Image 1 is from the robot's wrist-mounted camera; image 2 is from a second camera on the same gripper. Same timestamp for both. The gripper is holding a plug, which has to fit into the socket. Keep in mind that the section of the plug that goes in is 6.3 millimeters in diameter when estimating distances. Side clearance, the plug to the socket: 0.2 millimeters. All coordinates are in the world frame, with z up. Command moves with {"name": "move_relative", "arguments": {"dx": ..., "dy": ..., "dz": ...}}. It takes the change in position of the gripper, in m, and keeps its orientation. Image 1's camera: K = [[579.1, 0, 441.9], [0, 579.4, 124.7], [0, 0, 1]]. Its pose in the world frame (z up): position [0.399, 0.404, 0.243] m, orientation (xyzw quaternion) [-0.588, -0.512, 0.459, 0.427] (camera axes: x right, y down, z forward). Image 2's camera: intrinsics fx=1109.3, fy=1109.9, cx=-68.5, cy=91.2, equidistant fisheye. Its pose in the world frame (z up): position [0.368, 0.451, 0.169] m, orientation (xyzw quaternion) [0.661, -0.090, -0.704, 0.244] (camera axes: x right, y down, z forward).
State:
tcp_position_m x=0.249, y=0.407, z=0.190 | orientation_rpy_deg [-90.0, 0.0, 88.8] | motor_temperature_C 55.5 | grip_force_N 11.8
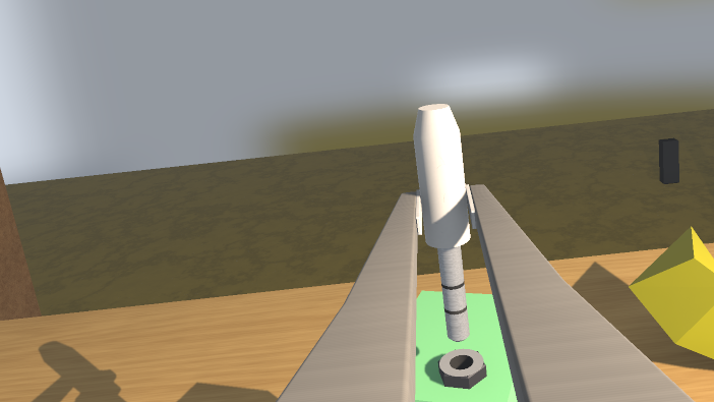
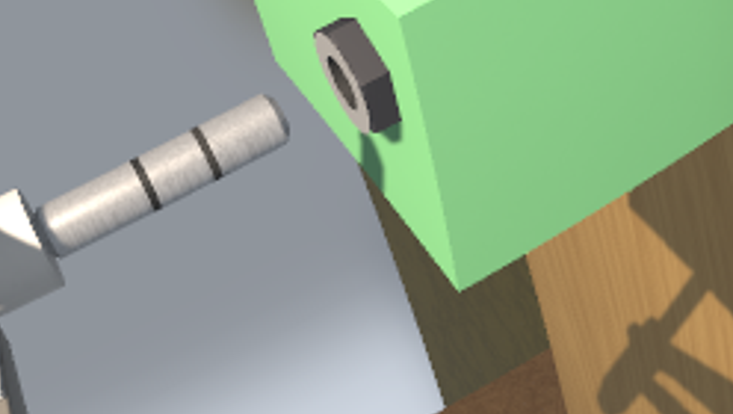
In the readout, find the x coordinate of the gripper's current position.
0.249
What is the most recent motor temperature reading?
55.5 C
